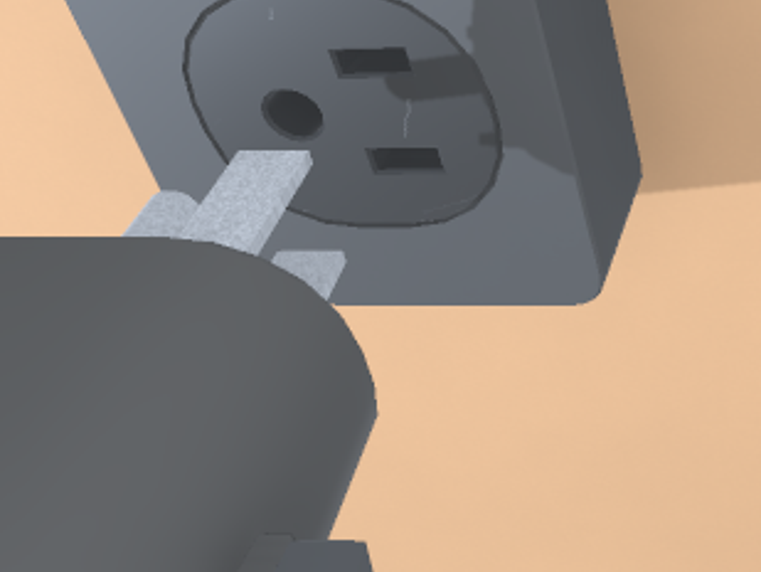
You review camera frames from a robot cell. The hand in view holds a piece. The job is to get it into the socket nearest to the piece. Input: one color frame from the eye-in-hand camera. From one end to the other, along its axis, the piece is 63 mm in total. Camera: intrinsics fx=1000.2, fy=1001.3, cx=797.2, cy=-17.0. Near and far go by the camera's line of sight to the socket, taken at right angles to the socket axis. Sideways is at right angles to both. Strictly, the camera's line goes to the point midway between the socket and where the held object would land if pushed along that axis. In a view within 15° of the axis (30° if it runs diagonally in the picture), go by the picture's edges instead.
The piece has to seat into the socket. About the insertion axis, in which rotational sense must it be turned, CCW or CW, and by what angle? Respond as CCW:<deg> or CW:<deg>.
CCW:5.5
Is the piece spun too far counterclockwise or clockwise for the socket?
Clockwise
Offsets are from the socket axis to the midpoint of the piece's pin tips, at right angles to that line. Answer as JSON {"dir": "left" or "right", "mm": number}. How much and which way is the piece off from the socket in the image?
{"dir": "left", "mm": 1.9}
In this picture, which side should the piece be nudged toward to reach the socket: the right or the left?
It should be nudged toward the right.
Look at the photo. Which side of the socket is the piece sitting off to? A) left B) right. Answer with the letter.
A
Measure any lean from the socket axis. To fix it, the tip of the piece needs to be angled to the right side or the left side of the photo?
It needs to be angled to the right side.
